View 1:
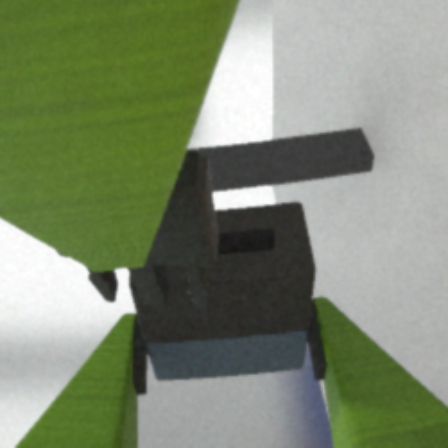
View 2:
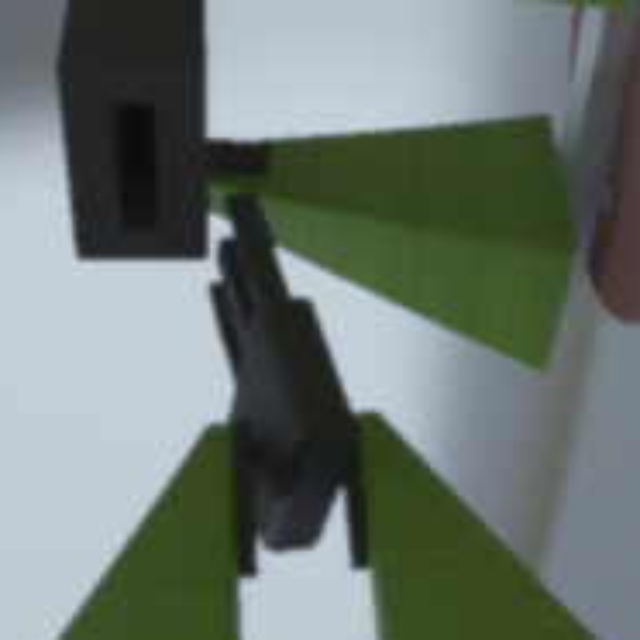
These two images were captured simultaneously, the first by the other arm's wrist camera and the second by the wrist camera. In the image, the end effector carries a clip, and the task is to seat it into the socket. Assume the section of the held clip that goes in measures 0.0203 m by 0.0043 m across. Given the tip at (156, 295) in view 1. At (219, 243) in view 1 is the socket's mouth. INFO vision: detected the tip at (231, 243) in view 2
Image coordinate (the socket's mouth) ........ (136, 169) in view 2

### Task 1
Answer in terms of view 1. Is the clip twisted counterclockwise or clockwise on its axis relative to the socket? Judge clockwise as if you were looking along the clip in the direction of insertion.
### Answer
Clockwise
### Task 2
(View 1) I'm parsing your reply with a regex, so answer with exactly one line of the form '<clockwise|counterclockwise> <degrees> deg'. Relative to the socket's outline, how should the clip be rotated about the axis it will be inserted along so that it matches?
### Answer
counterclockwise 8 deg
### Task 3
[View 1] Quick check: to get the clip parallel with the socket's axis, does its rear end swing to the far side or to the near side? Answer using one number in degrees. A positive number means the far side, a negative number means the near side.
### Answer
11
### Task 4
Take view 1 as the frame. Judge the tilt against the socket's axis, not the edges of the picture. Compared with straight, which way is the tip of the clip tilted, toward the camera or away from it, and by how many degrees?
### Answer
Away from the camera, 11°
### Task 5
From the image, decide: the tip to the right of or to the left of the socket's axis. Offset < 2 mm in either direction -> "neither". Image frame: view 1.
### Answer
Left
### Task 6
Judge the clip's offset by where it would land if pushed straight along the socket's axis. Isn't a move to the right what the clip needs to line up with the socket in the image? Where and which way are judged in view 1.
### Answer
Yes
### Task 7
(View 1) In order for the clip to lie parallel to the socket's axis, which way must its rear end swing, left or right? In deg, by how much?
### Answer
3° right
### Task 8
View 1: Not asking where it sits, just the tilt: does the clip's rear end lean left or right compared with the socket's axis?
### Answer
Left
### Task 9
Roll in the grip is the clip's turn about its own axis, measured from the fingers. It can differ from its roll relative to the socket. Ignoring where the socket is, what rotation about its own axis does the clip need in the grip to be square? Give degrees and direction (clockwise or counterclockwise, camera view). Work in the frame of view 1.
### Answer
13° counterclockwise
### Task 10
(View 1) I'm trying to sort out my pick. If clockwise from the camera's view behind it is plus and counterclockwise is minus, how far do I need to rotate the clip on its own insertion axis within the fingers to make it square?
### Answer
-13°
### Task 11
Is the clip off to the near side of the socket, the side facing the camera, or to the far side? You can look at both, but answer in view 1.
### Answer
near
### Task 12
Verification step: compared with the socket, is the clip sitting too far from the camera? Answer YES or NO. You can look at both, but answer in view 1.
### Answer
NO
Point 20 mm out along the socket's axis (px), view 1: (213, 171)
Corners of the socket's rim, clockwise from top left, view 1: (163, 237), (273, 227), (277, 249), (163, 258)
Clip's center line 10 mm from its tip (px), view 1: (147, 272)
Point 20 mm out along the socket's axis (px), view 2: (129, 279)
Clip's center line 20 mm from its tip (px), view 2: (266, 356)
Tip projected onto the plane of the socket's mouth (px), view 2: (231, 234)
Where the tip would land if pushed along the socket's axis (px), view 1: (158, 300)
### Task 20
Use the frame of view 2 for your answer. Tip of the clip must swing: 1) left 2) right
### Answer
2
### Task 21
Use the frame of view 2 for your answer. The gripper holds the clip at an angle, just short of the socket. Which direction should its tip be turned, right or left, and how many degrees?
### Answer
Right, 11 degrees
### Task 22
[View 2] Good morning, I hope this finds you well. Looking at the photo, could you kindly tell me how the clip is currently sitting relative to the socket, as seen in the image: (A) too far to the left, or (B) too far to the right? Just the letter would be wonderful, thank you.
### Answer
B
